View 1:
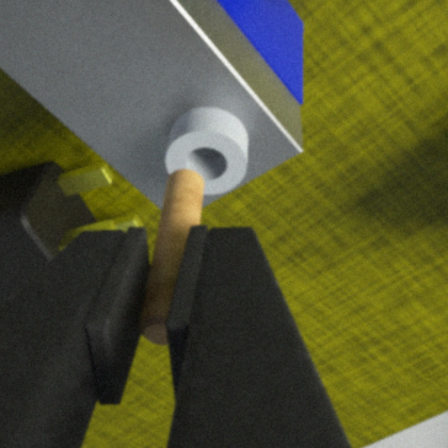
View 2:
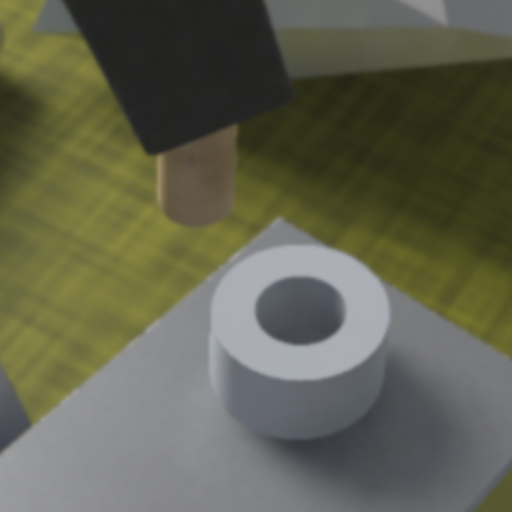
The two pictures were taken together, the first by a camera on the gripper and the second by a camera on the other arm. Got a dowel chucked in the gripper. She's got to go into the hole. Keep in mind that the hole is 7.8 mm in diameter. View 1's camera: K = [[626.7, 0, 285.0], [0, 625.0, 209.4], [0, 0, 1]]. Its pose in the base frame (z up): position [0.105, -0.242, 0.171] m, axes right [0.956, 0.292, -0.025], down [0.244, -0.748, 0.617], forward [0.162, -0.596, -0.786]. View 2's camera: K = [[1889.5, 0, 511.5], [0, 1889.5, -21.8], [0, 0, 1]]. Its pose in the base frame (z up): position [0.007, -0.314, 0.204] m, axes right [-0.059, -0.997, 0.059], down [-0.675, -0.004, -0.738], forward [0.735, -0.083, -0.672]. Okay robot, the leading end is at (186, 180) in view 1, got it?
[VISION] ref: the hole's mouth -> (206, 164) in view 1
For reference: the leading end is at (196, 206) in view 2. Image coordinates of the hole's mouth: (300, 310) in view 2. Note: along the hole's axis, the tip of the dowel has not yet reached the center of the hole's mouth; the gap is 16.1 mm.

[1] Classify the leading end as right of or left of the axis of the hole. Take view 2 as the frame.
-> left
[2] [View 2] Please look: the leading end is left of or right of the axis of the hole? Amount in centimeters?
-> left, 0.87 cm
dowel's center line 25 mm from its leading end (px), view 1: (166, 305)
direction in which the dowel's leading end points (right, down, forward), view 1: [-0.02, -0.68, 0.74]
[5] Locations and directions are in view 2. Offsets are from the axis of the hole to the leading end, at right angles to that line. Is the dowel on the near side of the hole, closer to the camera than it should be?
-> Yes
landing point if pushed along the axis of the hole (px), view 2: (195, 343)
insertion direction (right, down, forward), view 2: [-0.11, 0.78, 0.62]
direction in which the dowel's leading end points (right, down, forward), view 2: [-0.11, 0.78, 0.62]
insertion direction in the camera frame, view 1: [-0.02, -0.67, 0.74]
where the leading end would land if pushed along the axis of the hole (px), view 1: (194, 122)
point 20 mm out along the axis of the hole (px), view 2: (310, 138)
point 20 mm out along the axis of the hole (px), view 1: (197, 239)
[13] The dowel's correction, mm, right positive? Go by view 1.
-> 3.0 mm
